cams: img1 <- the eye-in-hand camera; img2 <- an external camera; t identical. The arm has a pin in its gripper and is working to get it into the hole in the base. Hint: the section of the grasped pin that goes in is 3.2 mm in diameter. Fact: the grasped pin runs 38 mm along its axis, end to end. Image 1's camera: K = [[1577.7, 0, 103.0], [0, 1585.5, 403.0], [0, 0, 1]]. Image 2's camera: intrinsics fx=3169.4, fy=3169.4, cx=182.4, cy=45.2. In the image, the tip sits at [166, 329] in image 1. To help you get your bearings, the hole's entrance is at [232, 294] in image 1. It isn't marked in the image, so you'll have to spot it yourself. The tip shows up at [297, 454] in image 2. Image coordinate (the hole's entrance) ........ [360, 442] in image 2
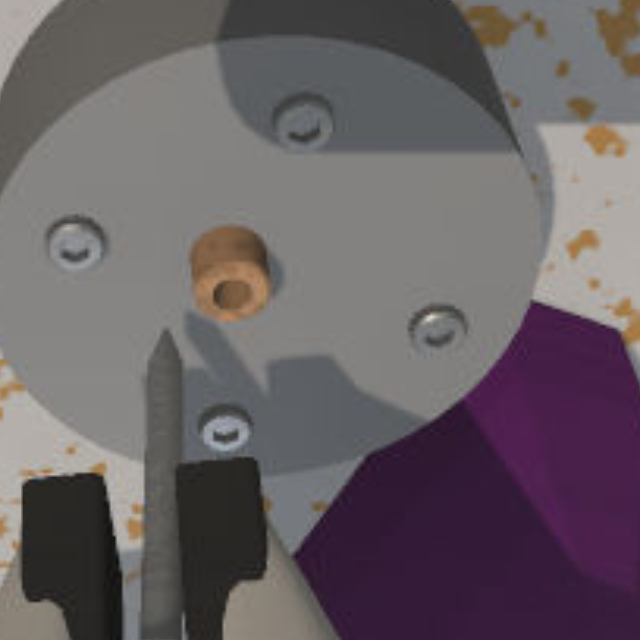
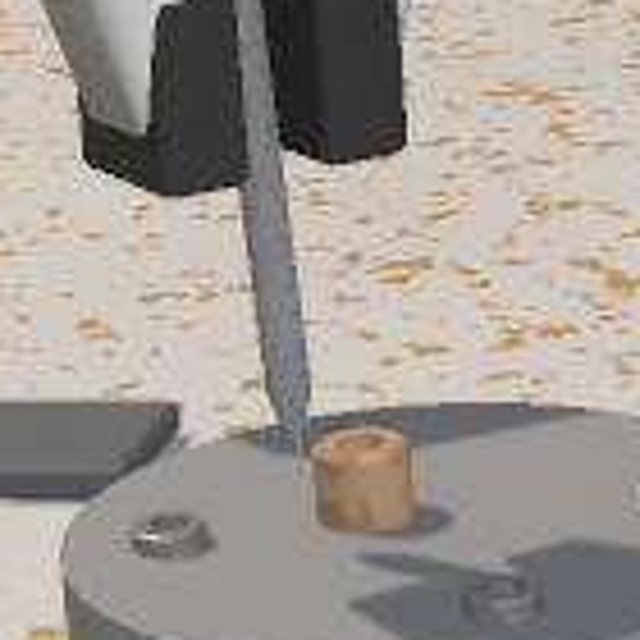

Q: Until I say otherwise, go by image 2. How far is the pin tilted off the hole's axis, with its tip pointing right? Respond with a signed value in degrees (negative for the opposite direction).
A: 3
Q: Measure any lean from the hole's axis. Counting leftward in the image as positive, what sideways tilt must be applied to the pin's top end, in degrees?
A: -3°
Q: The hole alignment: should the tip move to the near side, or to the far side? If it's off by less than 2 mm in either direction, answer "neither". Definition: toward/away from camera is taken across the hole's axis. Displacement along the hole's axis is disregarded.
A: Far side
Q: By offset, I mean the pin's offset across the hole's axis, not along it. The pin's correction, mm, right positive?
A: 4.4 mm
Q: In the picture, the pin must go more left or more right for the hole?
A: More right
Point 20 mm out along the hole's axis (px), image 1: [252, 456]
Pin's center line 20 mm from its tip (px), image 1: [163, 496]
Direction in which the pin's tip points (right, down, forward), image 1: [0.04, -0.69, 0.72]
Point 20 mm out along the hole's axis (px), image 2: [339, 165]
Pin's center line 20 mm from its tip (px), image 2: [260, 175]
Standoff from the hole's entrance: 1.1 mm
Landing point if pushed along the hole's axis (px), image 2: [298, 470]
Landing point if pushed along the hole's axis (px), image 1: [165, 321]
